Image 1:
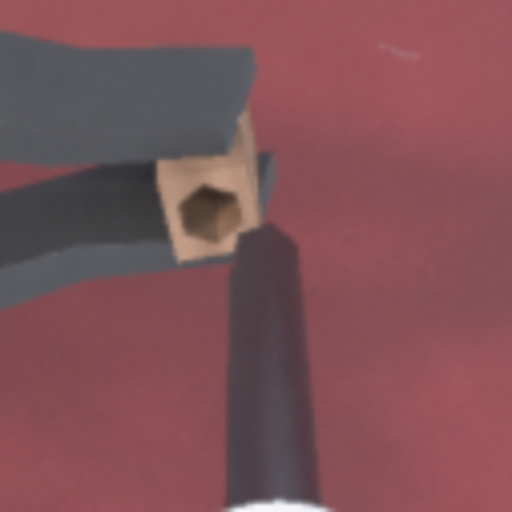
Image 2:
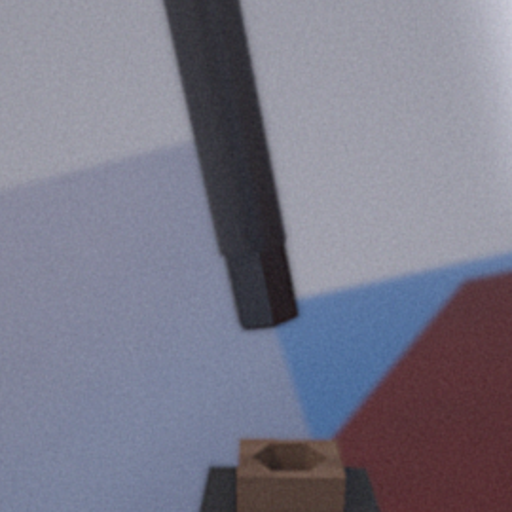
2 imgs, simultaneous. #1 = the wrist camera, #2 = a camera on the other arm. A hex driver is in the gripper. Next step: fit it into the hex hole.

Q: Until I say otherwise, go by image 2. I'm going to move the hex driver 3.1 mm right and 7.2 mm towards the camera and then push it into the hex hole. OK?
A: No. Swing the hex driver's back end 12.5° right, pivoting on its tip. Roll it 20.9° counterclockwise, as seen from its back end. Then make that move, and guide it straight in.
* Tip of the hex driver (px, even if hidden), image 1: (264, 253)
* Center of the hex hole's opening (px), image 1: (210, 214)
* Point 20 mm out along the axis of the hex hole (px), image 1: (212, 298)
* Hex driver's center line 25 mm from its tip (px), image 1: (267, 332)
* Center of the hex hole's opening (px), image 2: (289, 457)
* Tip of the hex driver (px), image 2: (268, 322)
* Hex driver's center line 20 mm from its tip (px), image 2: (236, 169)
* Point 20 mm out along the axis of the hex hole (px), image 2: (293, 305)
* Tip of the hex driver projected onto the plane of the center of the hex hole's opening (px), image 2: (266, 434)
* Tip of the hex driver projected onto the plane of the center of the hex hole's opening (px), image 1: (259, 187)
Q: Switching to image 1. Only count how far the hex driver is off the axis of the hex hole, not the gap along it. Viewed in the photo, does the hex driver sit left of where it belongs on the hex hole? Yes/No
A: No
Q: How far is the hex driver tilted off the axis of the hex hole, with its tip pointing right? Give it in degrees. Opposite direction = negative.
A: 1.0
